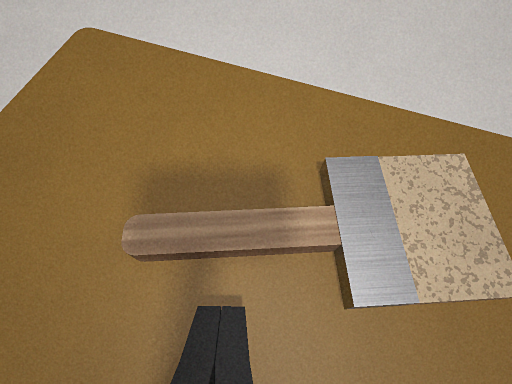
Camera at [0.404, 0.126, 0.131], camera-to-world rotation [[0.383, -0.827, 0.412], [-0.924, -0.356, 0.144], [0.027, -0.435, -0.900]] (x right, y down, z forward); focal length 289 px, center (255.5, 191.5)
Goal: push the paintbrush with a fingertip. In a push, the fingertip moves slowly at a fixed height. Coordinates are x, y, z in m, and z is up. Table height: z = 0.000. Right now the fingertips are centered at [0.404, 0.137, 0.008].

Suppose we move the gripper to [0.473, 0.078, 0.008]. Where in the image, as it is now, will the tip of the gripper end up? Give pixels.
[405, 221]

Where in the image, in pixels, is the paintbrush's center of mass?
[354, 227]

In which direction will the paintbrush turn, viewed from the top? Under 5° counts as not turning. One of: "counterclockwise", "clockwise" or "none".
counterclockwise
